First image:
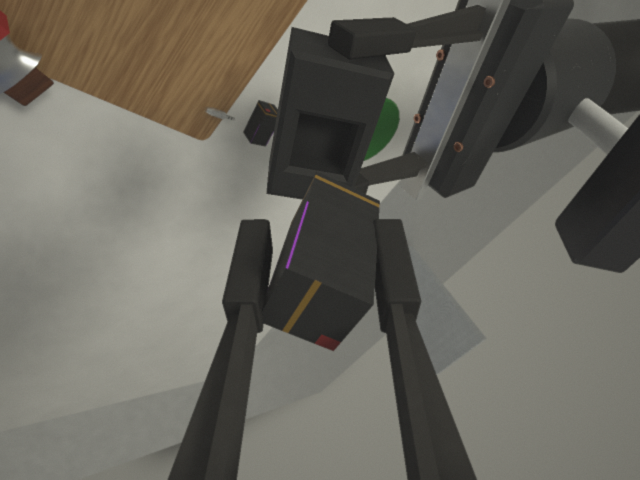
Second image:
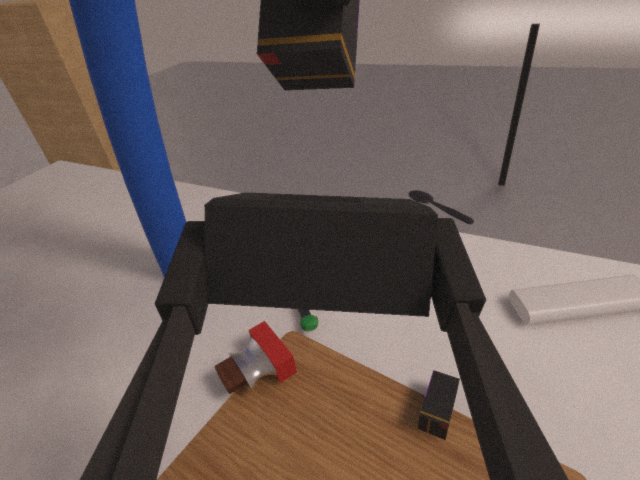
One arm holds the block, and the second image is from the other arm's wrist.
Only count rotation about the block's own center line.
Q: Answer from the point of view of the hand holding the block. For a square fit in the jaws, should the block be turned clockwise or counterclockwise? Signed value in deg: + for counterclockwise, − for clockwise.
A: 24
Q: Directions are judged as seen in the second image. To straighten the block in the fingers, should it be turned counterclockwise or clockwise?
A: Clockwise
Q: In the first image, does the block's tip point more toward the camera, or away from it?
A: Away
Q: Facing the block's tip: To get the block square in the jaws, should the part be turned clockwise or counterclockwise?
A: Clockwise
